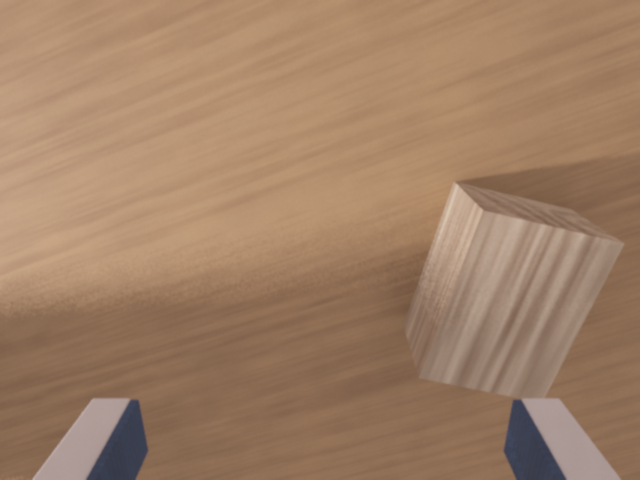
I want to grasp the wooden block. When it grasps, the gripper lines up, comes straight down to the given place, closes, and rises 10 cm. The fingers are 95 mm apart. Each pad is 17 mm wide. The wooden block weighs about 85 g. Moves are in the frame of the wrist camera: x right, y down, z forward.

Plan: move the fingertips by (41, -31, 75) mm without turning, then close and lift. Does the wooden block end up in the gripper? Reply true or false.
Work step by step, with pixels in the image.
Open fingertips: (308, 281) and (533, 281)
Their height above the table: 12 mm
Way in: a finger hits the wooden block at (559, 331).
Answer: false

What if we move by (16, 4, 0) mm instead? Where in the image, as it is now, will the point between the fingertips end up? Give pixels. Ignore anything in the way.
(385, 441)

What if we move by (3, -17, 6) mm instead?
(335, 354)

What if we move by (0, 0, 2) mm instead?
(325, 421)

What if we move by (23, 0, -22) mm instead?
(430, 464)

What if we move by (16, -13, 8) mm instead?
(382, 365)

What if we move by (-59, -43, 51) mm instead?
(165, 255)

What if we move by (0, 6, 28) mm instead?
(324, 408)

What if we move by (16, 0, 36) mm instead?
(370, 382)
